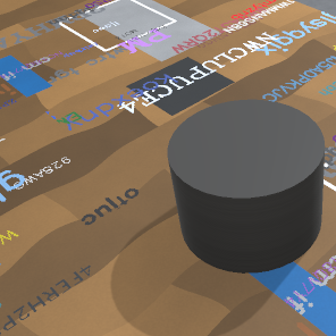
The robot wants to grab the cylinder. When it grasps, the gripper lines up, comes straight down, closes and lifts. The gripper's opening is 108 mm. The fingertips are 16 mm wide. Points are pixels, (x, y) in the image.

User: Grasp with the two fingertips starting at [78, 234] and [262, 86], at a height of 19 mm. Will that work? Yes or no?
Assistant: No
